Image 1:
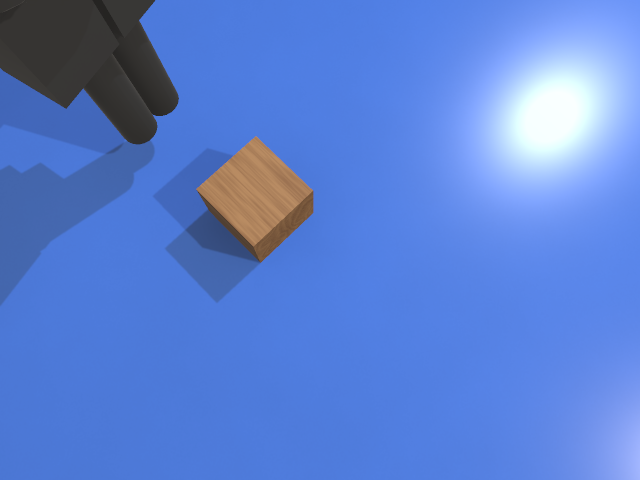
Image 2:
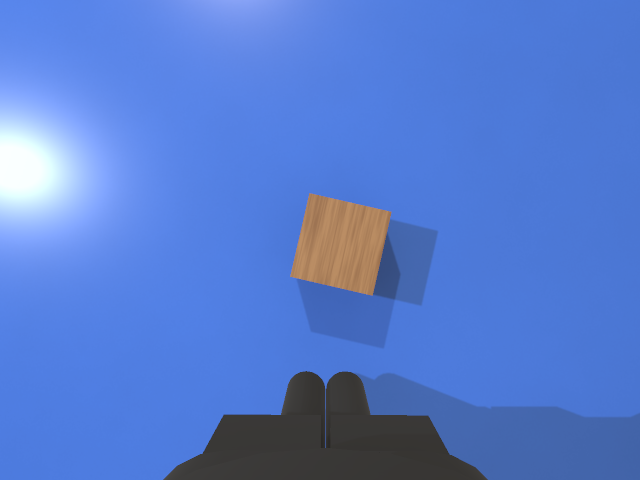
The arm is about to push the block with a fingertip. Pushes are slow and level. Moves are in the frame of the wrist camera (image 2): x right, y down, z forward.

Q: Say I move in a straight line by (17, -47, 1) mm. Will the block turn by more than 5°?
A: Yes.
